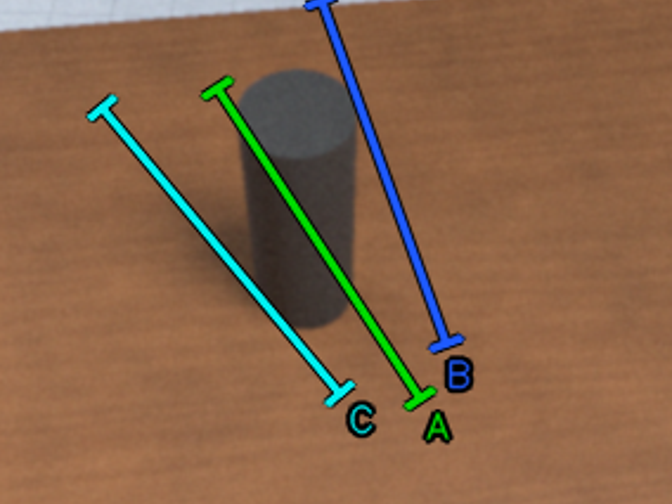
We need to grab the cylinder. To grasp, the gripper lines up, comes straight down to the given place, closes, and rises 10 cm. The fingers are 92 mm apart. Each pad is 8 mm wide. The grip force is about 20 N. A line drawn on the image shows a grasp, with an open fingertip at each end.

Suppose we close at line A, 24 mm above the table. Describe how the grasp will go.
It's held firmly, and lifts cleanly.
